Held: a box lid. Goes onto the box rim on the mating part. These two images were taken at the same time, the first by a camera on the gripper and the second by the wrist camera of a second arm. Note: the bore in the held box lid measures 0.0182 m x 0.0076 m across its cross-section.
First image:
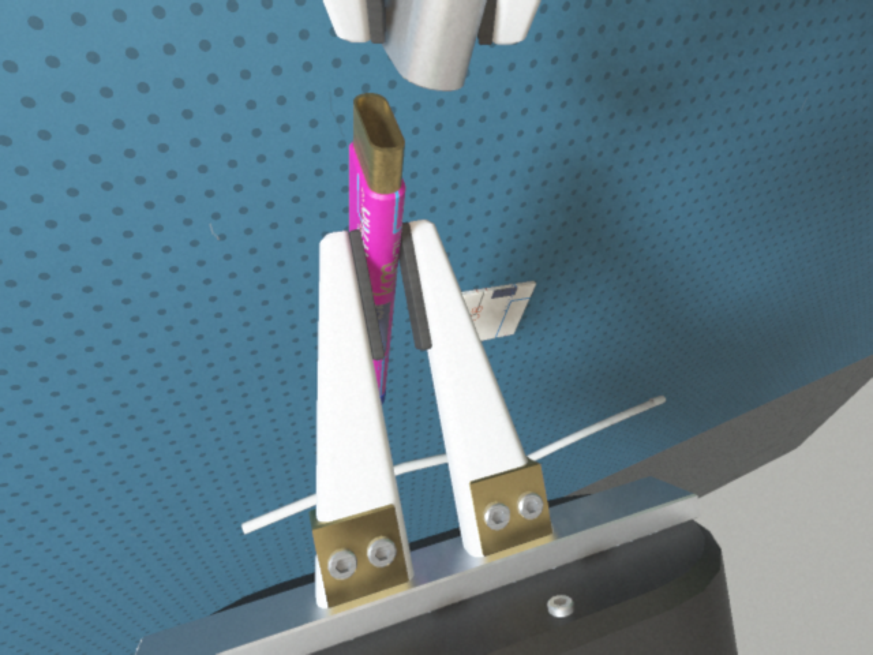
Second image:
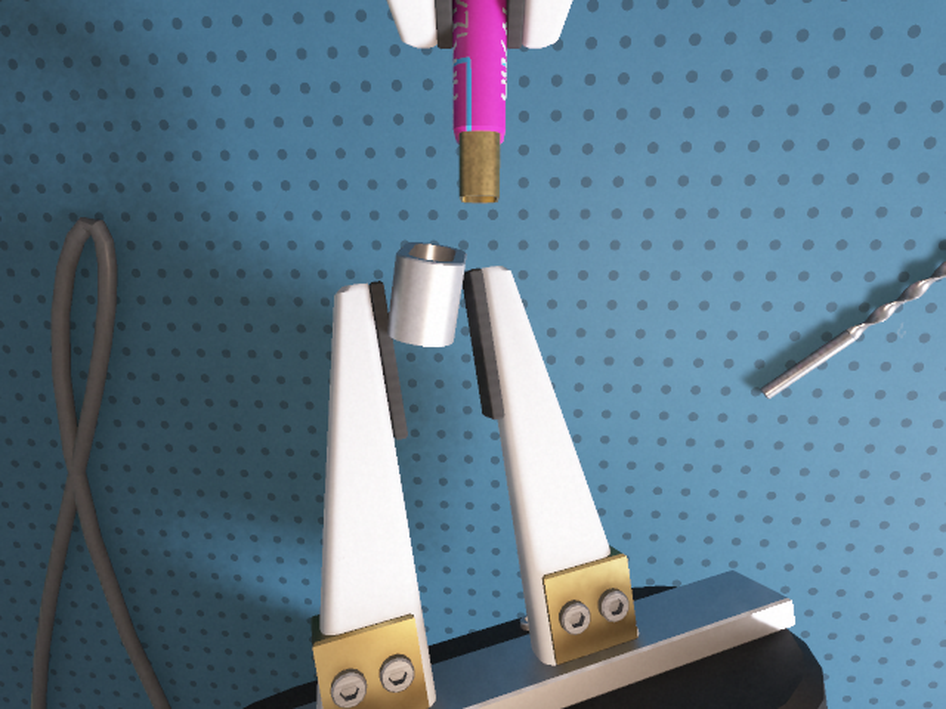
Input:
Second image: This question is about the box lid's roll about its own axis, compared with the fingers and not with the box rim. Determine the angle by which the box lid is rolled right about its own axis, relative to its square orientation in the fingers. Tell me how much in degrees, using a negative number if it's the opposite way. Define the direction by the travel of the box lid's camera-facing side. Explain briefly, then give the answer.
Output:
Across its leading end, its midline runs from (400, 246) to (466, 257)
Square in the fingers, that would run from (401, 248) to (464, 255)
So it's rolled about 19° left
Final answer: -19
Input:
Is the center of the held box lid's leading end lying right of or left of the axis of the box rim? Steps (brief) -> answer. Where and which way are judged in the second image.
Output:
Leading end at (433, 252), box rim at (479, 199)
Gap along the axis ≈ 8.7 mm
Pushed straight on, it lands at (432, 201)
Its miss has a component of 46.6 px left
Scale that way ≈ 5.87 px/mm
Offset = 46.6 / 5.87 = 7.9 mm
Final answer: left
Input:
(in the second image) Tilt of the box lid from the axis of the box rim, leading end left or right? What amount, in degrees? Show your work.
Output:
Leading end at (433, 252)
10 mm back along its center line: (426, 307)
If it were straight, that would be at (434, 308)
The difference has a component of 8.5 px left
At about 5.58 px/mm, that's 8.5 / 5.58 = 1.5 mm
Its rear end leans asin(1.5 / 10) = 9° that way, so its leading end points right
Final answer: right, 9 degrees
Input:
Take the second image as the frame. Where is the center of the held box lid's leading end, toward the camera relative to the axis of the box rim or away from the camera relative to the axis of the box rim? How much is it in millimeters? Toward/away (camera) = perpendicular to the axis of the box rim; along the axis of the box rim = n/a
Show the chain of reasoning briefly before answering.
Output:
The second image: leading end at (433, 252), box rim at (479, 199)
The first image: leading end at (420, 61), box rim at (378, 121)
Let g be the gap along the axis, d the offset away from the second image's camera, and s the offset to the right in the second image
s ≈ -7.9 mm
In the second image it looks 8.9 mm out along the axis: 1.0 g + 0.07 d = 8.9
In the first image it looks 10.4 mm out along the axis: 0.81 g + 0.57 d - 0.14 s = 10.4
Solving: g = 8.6 mm, d = 4.1 mm
Final answer: away, 4.1 mm
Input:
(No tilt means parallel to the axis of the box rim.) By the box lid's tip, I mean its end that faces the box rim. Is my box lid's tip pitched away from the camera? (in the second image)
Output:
No.
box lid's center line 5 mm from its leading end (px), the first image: (426, 31)
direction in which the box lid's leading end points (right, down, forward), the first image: [-0.24, 0.68, 0.69]
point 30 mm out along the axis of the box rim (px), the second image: (479, 374)
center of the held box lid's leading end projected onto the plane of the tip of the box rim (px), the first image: (415, 105)
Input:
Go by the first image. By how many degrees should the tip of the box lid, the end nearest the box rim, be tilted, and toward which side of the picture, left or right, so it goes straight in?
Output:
6° to the right
